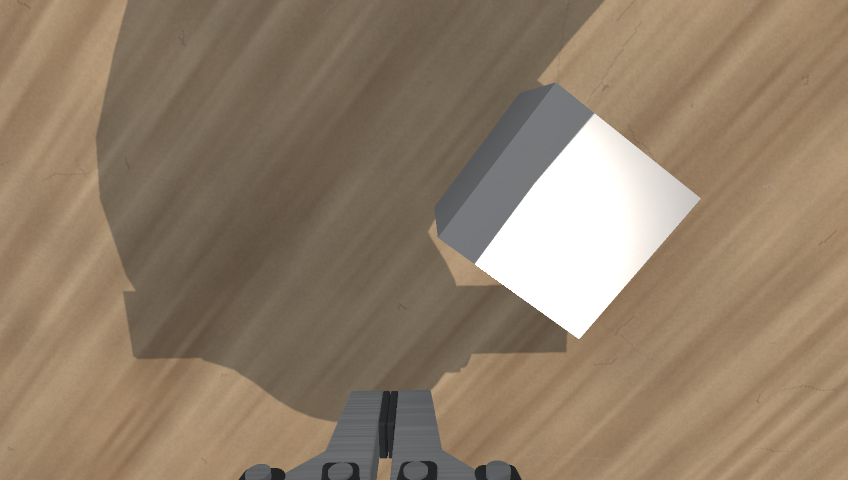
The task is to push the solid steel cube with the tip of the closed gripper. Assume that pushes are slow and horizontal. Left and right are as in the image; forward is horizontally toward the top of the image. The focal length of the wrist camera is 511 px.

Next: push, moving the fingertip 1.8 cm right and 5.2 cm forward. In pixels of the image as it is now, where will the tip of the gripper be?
(468, 199)

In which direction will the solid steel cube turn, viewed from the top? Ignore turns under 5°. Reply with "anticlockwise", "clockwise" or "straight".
clockwise
